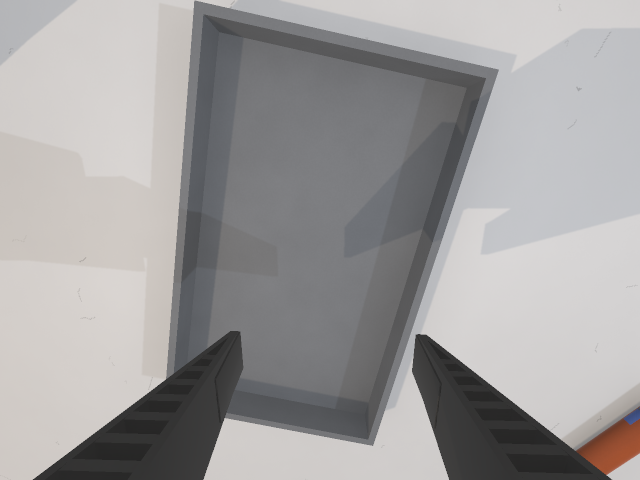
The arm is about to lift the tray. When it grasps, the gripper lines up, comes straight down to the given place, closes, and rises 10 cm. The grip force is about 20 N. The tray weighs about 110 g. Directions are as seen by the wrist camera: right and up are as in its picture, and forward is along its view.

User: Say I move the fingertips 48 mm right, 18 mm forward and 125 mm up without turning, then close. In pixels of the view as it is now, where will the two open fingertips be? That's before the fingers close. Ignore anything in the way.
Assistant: (359, 57) and (508, 55)

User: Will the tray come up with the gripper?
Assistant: No.
